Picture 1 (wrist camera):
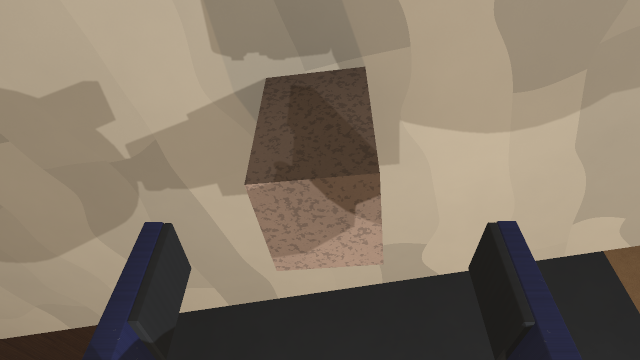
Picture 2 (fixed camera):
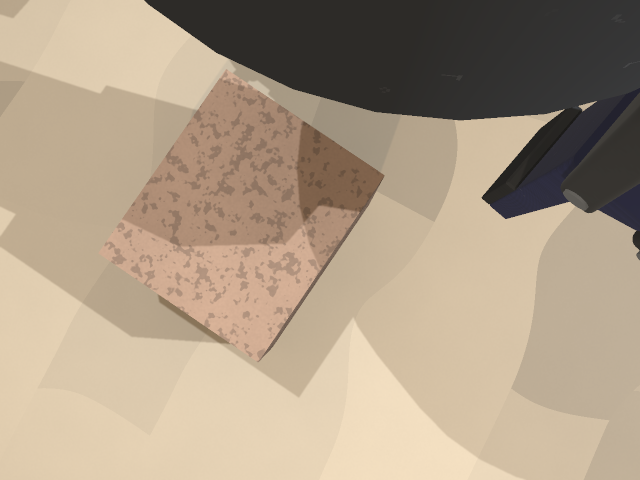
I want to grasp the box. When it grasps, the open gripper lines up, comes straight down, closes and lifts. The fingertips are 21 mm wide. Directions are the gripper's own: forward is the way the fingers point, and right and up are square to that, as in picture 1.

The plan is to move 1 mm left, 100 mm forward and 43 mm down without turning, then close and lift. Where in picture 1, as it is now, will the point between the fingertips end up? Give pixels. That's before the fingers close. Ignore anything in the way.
[326, 140]

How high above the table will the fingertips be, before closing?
25 mm

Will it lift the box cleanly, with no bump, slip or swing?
Yes.

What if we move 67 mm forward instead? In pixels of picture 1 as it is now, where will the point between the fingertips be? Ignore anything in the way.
[328, 107]

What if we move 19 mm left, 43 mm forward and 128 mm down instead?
[296, 317]

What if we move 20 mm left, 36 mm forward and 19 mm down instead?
[275, 198]

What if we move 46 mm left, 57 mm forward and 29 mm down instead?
[222, 179]
